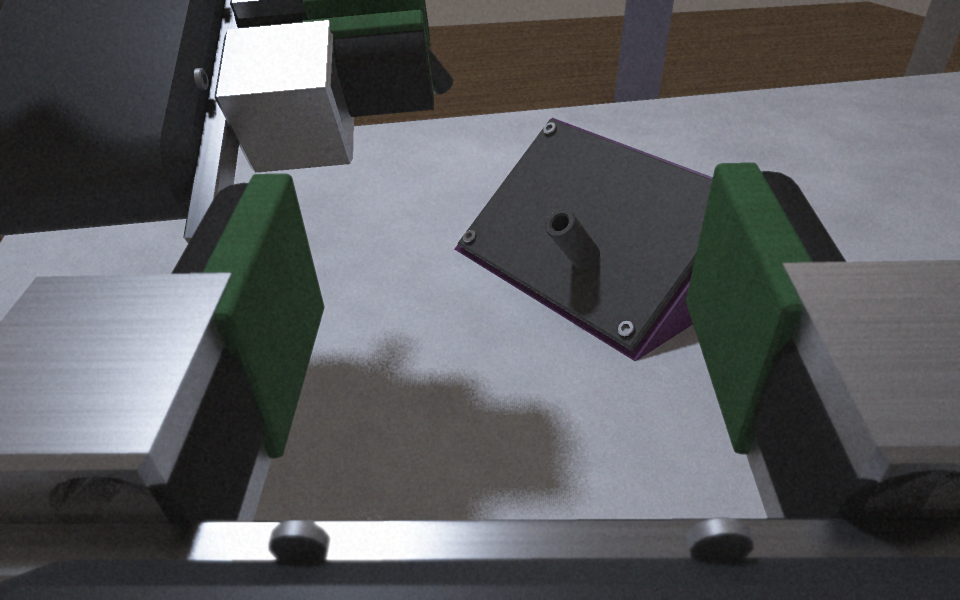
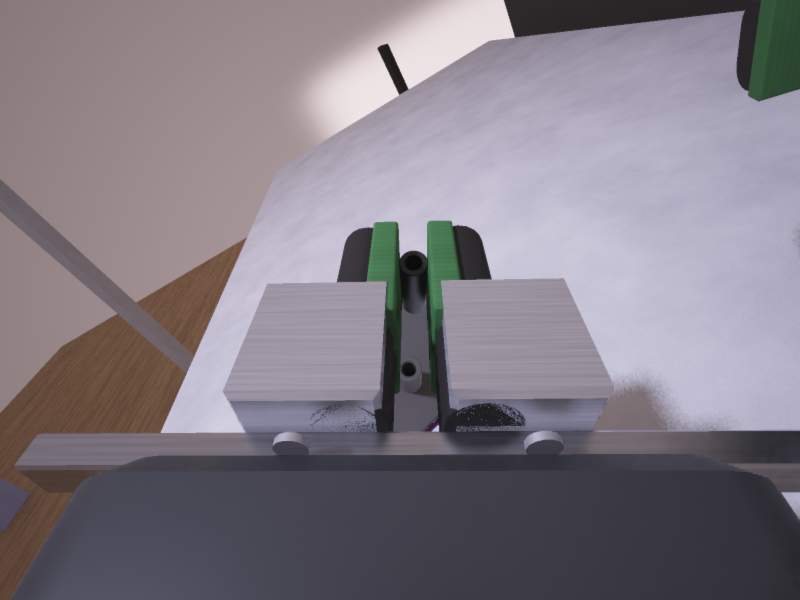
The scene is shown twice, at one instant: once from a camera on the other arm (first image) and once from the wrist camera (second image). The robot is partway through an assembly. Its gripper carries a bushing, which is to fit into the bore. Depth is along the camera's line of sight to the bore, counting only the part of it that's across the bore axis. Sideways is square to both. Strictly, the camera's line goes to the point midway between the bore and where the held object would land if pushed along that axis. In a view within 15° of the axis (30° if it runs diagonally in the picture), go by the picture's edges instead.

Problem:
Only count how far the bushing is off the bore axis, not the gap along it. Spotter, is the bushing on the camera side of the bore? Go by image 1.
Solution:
Yes

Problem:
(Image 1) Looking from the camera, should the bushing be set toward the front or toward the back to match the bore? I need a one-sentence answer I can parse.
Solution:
It should be set toward the back.

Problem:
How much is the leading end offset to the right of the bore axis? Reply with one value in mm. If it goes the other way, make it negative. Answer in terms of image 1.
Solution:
-2.0

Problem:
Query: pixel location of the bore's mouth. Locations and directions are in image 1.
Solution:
(559, 222)

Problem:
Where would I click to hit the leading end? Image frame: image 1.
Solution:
(443, 85)

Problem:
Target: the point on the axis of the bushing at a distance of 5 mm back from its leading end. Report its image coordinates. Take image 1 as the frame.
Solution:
(433, 73)

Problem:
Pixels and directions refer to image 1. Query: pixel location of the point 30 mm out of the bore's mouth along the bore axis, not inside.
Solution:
(525, 178)

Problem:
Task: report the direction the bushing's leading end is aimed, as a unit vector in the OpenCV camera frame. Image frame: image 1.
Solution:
[0.48, 0.40, 0.78]

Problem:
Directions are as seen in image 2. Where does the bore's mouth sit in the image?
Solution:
(409, 369)

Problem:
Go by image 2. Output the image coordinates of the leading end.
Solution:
(413, 302)

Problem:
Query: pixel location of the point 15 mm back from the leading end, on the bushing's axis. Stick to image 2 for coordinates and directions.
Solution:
(413, 279)

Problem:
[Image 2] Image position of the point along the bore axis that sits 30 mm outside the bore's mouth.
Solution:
(407, 351)

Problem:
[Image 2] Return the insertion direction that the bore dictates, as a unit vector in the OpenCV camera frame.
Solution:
[0.04, 0.39, 0.92]

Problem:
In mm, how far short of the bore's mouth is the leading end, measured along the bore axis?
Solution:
82.8 mm

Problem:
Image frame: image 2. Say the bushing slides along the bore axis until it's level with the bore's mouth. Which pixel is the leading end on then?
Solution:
(414, 371)

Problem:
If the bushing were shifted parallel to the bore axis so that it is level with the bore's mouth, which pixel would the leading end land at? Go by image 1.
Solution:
(557, 229)

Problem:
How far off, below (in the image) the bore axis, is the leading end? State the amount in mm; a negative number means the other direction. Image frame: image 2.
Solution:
1.1

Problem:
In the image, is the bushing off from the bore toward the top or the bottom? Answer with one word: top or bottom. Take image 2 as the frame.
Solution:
bottom
